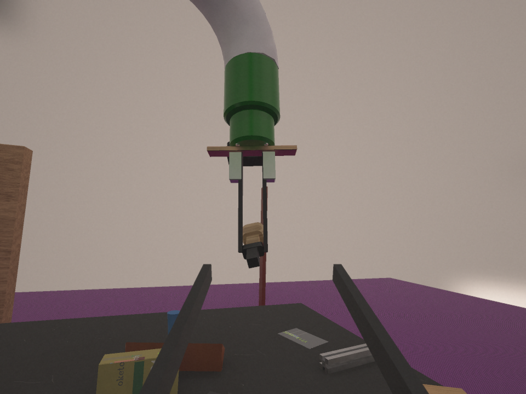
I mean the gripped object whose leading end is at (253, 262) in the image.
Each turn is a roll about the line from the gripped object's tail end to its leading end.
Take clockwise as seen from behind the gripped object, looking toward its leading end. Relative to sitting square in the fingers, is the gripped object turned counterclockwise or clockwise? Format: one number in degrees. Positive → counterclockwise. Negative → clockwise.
-11.6
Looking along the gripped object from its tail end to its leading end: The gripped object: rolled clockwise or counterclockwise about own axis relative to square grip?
clockwise
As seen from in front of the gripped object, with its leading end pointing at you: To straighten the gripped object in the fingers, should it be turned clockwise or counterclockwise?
clockwise
